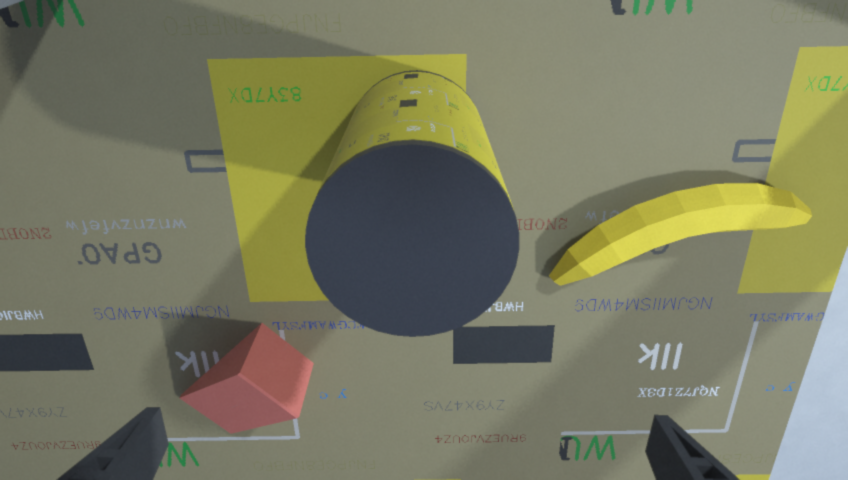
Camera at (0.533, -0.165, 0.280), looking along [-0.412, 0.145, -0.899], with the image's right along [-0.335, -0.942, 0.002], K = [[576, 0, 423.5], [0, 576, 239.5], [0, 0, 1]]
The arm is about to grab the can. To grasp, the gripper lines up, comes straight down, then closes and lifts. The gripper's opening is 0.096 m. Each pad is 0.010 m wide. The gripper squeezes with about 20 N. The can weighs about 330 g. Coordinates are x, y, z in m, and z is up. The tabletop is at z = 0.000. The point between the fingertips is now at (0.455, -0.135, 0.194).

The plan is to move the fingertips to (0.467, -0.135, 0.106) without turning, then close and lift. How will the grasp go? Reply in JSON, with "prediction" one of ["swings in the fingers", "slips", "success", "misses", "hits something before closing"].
{"prediction": "success"}

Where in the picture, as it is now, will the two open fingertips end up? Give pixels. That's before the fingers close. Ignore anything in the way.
(254, 203) and (548, 209)
